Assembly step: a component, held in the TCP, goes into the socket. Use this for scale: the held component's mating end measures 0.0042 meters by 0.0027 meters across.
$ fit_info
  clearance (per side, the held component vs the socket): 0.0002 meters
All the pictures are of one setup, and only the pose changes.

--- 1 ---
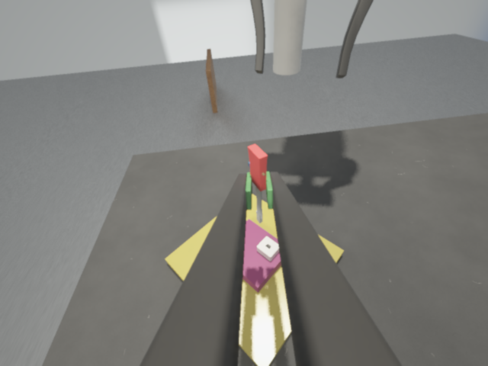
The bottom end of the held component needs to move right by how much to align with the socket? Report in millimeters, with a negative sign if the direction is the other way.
+6.0

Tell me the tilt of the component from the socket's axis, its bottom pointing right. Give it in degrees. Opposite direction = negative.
0

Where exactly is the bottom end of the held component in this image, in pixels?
(259, 220)

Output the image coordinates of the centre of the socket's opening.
(268, 246)

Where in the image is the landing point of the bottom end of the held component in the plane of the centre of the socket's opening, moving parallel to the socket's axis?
(261, 253)

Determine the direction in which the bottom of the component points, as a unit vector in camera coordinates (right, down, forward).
[0.06, 0.73, 0.68]

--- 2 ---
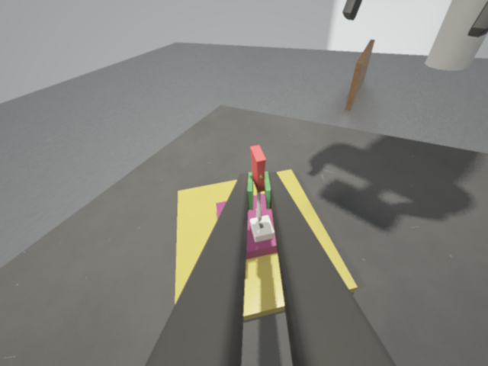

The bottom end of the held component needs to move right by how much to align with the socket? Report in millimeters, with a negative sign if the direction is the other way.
+1.4

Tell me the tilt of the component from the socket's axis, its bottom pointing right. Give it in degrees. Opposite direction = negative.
-1

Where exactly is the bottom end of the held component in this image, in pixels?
(259, 219)

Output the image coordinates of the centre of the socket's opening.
(261, 225)

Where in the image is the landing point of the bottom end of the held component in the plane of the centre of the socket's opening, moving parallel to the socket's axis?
(259, 222)

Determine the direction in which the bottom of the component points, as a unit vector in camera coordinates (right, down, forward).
[0.05, 0.70, 0.71]

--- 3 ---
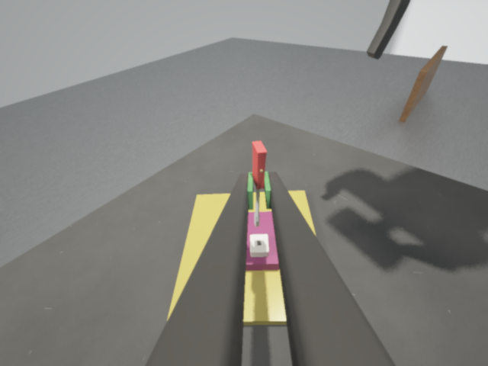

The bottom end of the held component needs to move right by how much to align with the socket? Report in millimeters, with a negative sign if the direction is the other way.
+0.8

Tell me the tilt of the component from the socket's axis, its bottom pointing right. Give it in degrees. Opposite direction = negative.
-4

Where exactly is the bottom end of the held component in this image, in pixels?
(256, 224)

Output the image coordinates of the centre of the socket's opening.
(259, 242)

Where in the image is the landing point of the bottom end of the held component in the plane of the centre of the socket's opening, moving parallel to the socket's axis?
(258, 245)

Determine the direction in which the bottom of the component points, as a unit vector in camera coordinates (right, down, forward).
[0.01, 0.81, 0.59]

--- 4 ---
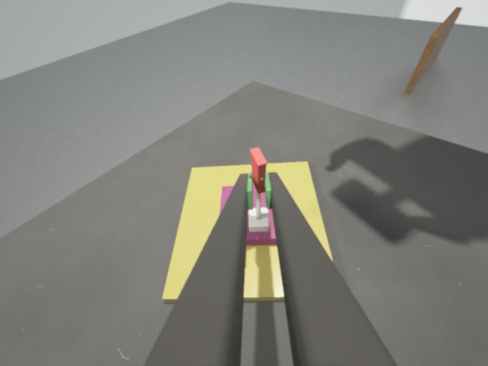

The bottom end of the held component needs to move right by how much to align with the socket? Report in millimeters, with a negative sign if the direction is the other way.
0.0

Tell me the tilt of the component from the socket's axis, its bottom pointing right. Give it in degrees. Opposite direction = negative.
-2

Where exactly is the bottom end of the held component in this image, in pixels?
(258, 216)

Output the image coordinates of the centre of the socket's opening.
(258, 216)

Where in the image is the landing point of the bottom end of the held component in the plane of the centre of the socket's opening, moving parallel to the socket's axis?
(258, 216)

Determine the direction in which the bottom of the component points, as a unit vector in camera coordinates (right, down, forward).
[0.05, 0.65, 0.76]

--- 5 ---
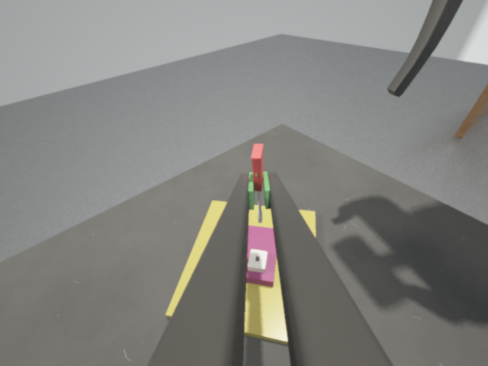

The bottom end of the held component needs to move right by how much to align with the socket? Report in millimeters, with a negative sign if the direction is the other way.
-3.4

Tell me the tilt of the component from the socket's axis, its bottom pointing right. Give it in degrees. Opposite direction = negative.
0

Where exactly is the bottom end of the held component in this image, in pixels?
(260, 220)

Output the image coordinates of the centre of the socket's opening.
(257, 258)

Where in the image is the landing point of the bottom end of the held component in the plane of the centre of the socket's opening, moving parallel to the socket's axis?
(261, 253)

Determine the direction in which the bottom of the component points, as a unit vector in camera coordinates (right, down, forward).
[0.07, 0.74, 0.67]

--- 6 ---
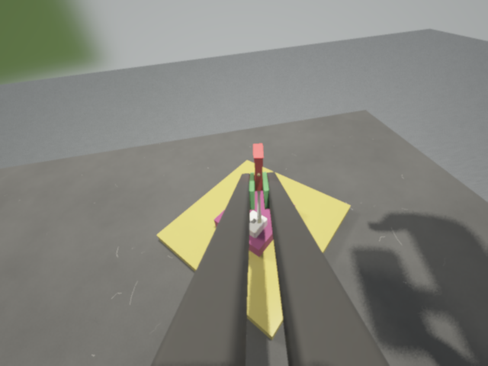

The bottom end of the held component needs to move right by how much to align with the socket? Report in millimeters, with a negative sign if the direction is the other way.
-3.7

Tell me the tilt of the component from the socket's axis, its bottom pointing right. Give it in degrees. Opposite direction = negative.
-1

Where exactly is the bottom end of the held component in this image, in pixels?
(259, 221)

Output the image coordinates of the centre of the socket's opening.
(253, 220)

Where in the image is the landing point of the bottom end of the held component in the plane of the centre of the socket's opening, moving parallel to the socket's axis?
(259, 227)

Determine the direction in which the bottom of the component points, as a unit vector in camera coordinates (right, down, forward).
[0.05, 0.74, 0.67]

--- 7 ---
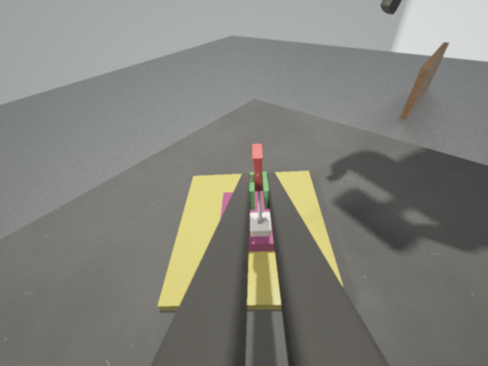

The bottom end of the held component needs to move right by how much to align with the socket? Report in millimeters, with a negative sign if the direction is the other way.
0.0

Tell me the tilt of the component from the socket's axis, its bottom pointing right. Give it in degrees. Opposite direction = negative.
0

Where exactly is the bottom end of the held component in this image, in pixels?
(260, 220)

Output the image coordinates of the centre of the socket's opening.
(260, 221)

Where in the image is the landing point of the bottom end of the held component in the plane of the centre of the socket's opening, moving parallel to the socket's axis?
(260, 221)

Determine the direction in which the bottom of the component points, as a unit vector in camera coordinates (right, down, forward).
[0.07, 0.74, 0.67]

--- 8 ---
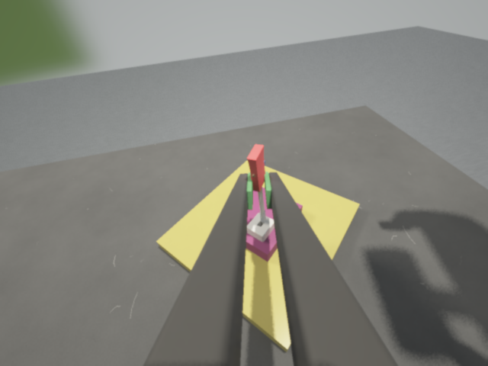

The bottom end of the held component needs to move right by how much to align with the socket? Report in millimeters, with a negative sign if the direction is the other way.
-1.9

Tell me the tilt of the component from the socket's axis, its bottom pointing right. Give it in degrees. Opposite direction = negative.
+3

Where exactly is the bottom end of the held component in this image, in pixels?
(263, 219)

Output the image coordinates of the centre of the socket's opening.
(260, 223)

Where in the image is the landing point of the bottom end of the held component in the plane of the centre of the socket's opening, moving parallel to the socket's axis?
(263, 220)

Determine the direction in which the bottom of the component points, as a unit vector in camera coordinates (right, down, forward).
[0.12, 0.72, 0.68]
